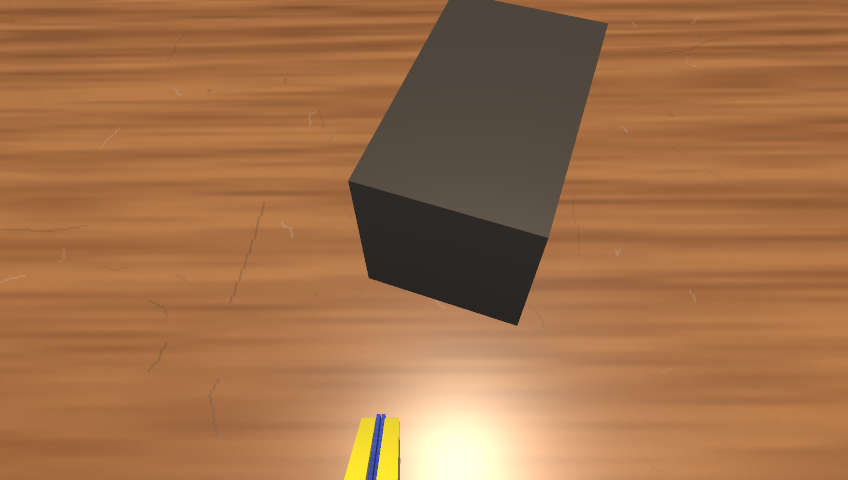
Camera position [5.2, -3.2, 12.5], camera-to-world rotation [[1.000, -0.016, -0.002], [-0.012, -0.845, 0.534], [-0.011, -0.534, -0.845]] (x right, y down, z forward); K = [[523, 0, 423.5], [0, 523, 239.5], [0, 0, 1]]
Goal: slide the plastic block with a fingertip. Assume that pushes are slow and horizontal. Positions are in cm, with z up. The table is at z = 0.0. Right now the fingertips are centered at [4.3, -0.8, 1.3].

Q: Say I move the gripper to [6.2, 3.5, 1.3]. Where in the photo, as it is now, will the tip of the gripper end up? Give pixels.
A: [463, 253]

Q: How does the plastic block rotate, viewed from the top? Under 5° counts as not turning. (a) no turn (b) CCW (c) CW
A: a

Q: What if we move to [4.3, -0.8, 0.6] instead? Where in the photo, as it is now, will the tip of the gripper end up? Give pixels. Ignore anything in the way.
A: [384, 439]
